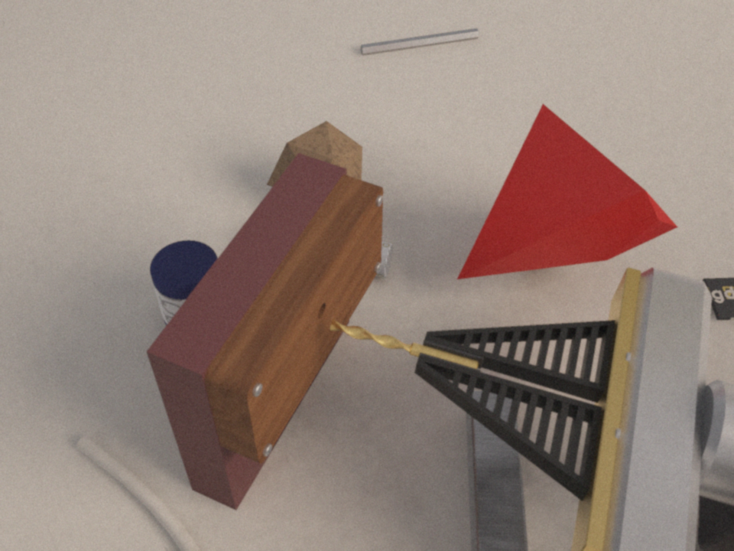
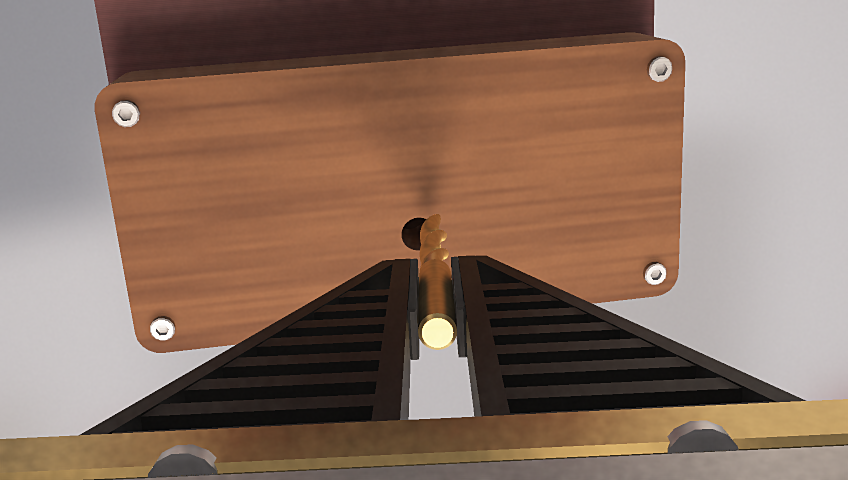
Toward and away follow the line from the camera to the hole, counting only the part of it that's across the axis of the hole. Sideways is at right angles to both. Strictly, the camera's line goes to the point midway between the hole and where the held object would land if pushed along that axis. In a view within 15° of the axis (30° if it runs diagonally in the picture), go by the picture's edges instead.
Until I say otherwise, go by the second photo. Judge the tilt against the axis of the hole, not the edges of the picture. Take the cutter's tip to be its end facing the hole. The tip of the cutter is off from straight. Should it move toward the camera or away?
toward
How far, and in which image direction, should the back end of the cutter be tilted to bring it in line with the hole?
6° to the right
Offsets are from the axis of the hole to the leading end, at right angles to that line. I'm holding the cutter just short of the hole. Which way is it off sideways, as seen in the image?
Right.
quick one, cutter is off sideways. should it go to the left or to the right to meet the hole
to the left
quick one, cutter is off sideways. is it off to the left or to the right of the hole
to the right
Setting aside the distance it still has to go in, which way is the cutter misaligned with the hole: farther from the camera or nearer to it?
Nearer
